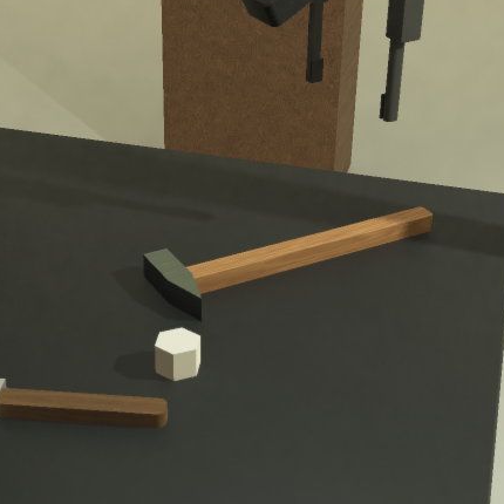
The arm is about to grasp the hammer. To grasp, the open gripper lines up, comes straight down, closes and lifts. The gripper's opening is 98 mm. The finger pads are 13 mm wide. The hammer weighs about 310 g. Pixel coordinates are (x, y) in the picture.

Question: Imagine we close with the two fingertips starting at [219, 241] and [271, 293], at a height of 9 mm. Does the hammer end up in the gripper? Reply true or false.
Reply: true
